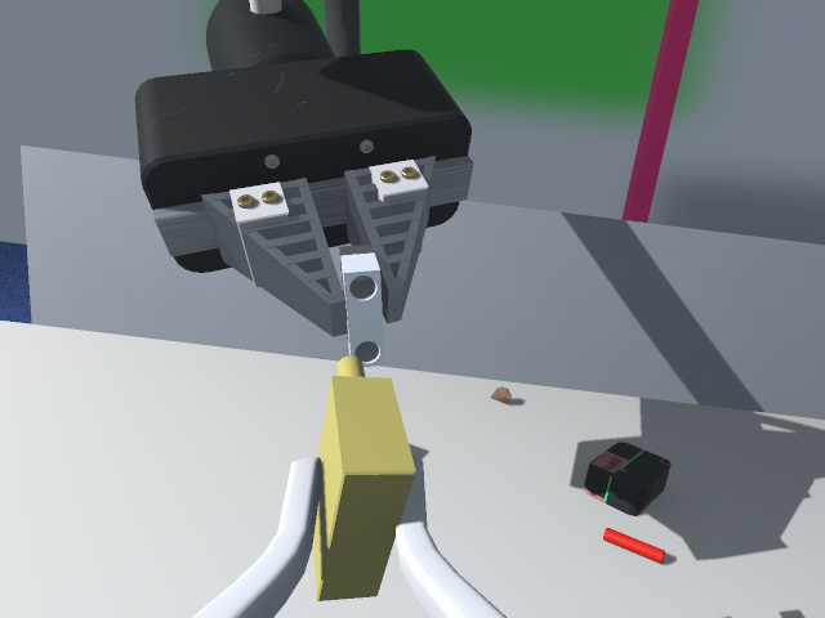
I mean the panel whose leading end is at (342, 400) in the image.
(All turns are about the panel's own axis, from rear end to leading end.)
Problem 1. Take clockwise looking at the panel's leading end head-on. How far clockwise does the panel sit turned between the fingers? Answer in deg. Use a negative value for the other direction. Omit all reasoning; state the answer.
-12

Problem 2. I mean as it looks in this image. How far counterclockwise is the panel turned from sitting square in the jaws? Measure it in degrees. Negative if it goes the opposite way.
-12
